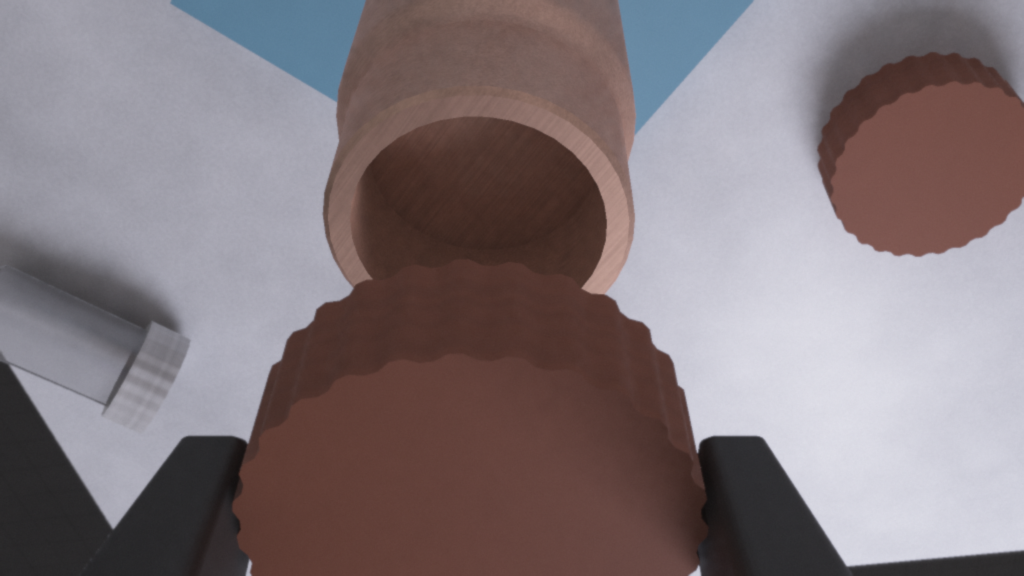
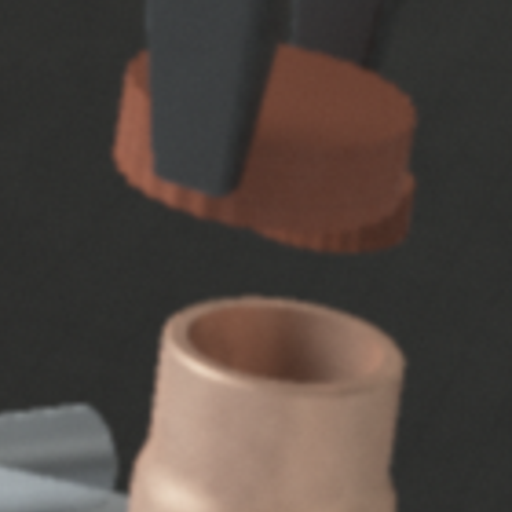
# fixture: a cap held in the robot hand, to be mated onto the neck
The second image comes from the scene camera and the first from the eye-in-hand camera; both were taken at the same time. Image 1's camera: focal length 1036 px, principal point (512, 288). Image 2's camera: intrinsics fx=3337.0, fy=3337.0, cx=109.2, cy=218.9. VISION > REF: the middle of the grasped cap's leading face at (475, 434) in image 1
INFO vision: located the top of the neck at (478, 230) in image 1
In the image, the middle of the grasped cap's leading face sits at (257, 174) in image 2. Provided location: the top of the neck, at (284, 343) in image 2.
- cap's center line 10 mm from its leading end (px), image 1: (472, 501)
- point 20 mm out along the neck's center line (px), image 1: (471, 330)
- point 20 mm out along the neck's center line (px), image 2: (299, 232)
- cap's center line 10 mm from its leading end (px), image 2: (267, 118)
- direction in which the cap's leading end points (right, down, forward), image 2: [-0.14, 0.91, 0.38]
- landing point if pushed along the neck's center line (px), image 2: (237, 331)
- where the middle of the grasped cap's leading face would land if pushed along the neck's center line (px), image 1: (484, 282)
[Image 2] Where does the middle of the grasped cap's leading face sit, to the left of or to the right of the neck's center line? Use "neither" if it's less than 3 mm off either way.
left
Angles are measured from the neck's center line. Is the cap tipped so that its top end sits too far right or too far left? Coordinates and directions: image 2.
right
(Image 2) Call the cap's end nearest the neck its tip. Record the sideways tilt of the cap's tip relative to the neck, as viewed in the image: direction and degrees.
Left, 2°
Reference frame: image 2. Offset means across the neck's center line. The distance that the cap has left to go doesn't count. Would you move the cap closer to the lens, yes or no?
Yes
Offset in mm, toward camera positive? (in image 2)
-2.5 mm
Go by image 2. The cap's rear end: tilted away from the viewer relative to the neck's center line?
no
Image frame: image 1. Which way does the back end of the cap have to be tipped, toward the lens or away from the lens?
Away from the lens
